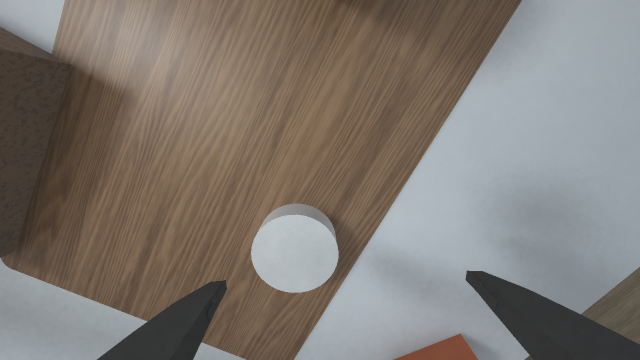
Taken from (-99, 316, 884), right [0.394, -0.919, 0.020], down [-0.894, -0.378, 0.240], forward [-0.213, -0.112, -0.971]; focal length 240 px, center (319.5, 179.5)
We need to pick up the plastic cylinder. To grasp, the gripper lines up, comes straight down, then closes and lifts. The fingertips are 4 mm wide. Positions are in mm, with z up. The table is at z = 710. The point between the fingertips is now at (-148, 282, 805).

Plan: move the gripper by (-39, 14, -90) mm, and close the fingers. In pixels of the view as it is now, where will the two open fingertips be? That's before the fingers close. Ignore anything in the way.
(234, 241) and (353, 237)

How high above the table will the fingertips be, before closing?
5 mm

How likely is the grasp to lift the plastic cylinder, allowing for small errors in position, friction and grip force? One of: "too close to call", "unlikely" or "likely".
likely
